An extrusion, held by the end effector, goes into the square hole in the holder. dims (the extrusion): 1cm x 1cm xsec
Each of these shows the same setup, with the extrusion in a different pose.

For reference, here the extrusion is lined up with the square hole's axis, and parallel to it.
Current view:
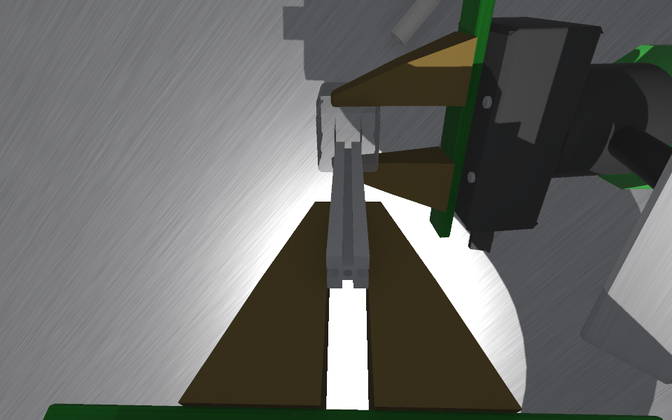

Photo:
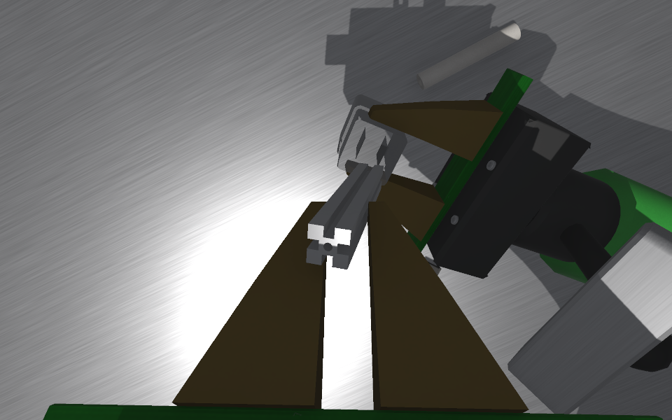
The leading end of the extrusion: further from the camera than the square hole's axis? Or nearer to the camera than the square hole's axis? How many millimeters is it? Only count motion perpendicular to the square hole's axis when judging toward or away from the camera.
1.3 mm nearer
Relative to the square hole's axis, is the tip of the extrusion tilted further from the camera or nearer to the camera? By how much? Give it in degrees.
11° further
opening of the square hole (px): [371, 154]

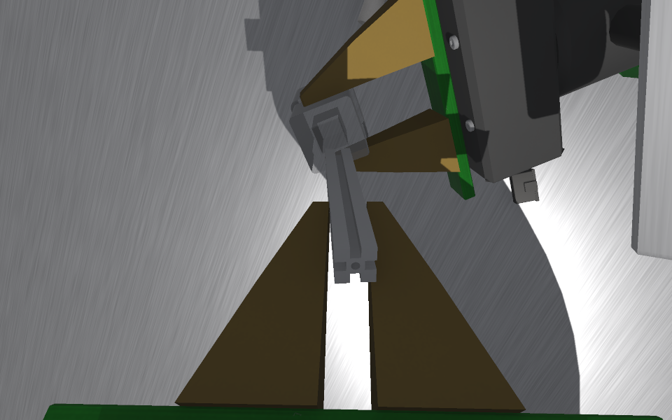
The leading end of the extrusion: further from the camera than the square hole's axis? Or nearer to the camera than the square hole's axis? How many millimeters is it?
7.2 mm further
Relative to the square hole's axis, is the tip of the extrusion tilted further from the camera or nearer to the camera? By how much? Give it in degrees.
2° further
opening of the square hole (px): [330, 137]

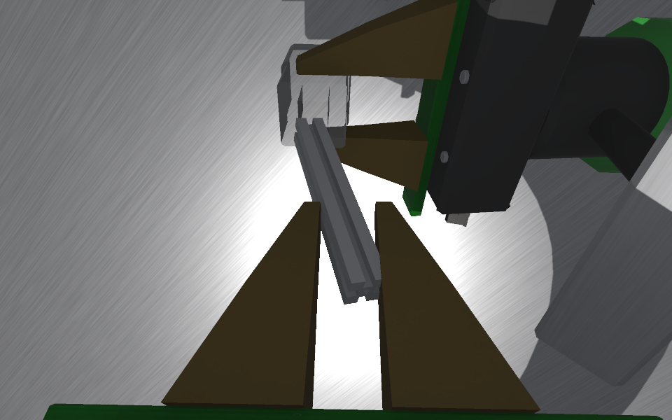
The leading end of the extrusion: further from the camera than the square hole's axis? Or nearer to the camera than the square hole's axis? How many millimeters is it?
2.0 mm further
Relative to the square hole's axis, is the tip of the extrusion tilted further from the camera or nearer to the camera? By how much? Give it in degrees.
6° nearer
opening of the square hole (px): [312, 116]

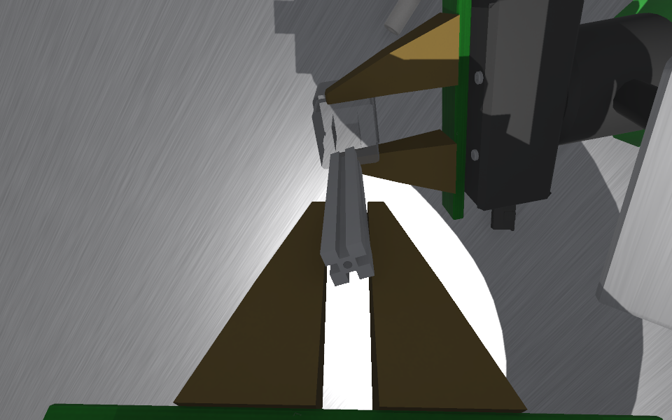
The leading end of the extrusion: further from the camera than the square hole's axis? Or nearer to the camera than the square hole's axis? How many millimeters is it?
4.1 mm further
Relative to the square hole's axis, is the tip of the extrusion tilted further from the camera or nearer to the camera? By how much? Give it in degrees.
5° further
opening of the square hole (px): [346, 138]

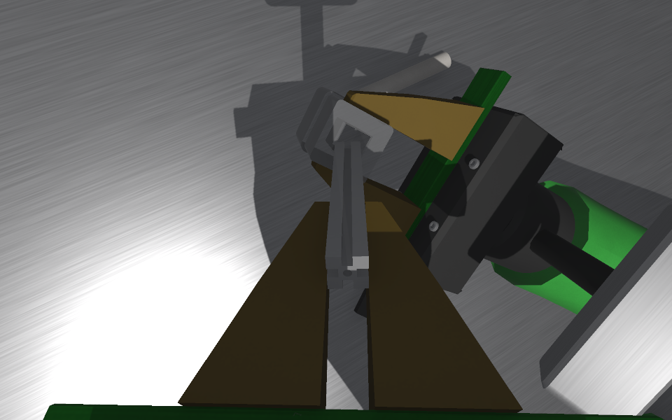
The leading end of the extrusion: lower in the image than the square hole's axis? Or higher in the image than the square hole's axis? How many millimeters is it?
3.5 mm lower
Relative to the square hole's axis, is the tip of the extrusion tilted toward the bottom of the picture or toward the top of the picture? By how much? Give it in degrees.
9° up
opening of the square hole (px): [352, 143]

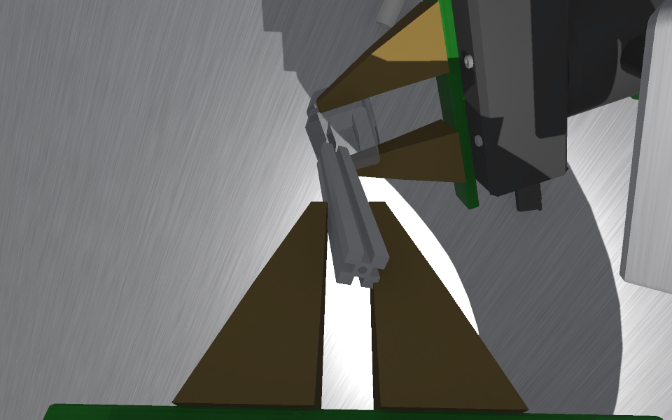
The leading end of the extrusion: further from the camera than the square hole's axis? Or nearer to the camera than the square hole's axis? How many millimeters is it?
0.4 mm further
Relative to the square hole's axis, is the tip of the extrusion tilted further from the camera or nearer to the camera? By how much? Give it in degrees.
2° further
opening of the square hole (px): [343, 144]

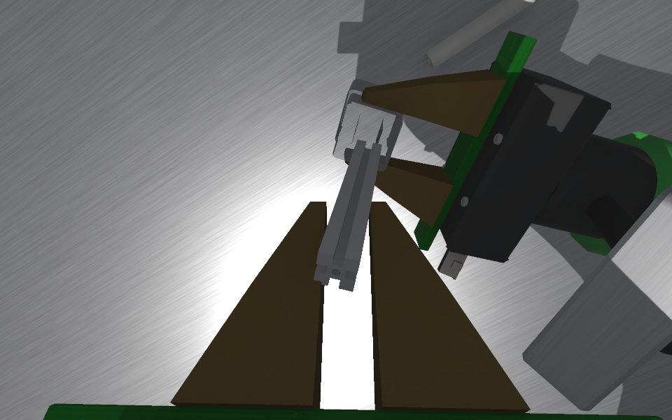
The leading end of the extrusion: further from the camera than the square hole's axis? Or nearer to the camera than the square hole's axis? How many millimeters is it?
2.4 mm nearer
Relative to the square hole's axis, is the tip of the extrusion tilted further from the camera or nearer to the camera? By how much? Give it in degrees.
2° nearer
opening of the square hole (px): [366, 139]
